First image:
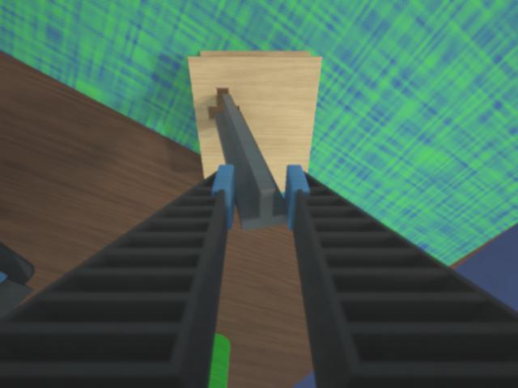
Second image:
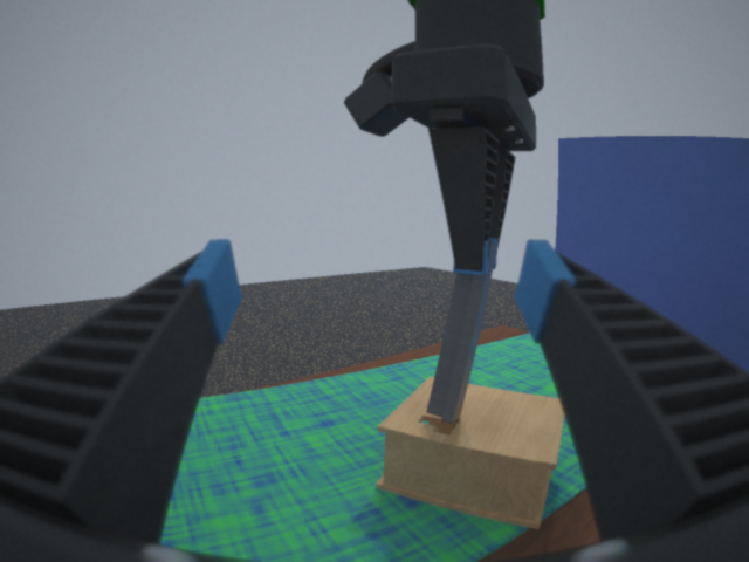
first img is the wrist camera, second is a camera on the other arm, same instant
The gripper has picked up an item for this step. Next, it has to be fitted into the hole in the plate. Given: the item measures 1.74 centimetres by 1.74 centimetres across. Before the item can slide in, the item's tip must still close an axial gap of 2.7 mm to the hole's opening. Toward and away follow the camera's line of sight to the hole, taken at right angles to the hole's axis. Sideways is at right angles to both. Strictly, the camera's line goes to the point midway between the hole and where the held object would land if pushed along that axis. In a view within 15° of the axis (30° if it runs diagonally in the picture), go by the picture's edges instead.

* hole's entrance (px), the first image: (223, 104)
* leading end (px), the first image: (227, 107)
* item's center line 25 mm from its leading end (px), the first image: (233, 123)
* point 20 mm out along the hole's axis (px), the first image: (219, 113)
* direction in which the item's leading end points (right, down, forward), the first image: [-0.23, -0.61, 0.76]
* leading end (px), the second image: (441, 416)
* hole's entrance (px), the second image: (437, 422)
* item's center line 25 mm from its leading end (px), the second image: (451, 373)
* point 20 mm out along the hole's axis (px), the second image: (440, 389)
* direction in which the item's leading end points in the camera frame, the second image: [-0.20, 0.98, 0.00]
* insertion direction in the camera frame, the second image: [-0.02, 0.99, 0.17]
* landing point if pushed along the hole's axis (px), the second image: (441, 420)
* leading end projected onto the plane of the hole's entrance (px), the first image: (227, 106)

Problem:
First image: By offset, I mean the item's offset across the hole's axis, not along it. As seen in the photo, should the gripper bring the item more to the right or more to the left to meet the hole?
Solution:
It should bring it more to the left.

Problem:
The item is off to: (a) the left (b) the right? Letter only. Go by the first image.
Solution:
b
